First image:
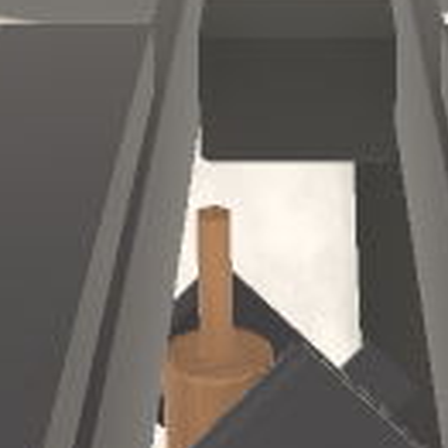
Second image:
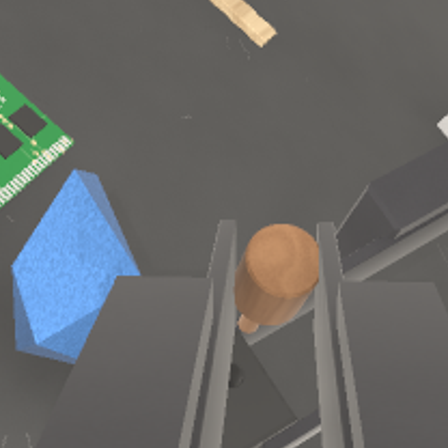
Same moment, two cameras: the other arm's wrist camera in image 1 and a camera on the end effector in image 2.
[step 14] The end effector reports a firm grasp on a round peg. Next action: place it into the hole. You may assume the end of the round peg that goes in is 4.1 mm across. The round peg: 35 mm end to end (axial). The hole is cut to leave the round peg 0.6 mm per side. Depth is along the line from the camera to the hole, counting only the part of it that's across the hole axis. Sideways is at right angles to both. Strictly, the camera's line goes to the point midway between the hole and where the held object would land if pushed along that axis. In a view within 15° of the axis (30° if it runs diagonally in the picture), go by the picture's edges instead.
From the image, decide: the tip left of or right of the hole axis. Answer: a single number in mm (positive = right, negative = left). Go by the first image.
-6.4
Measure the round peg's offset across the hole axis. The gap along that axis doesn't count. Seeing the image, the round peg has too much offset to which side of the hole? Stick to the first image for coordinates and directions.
The left
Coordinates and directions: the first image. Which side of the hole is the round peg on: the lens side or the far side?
the lens side
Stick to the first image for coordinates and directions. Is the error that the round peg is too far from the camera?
No
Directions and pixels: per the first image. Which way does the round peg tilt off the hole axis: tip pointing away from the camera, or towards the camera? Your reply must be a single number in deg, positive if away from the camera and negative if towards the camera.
-1
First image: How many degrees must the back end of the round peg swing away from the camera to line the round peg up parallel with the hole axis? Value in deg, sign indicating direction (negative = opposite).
-1
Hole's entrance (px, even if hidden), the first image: (265, 141)
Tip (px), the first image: (213, 213)
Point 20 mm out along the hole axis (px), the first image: (266, 287)
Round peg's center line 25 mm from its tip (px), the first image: (218, 391)
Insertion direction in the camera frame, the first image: [0.00, -0.94, -0.33]
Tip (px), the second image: (248, 323)
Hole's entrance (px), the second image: (229, 374)
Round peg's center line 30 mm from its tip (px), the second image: (279, 270)
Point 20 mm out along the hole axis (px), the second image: (248, 344)
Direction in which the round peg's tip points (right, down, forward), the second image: [-0.21, 0.35, 0.91]
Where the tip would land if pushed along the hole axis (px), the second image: (242, 333)
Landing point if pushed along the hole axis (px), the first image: (212, 165)
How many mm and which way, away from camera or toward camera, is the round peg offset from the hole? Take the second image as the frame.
9.2 mm away from the camera.
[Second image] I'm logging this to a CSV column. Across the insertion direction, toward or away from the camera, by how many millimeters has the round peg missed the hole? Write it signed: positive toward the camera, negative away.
-9.2
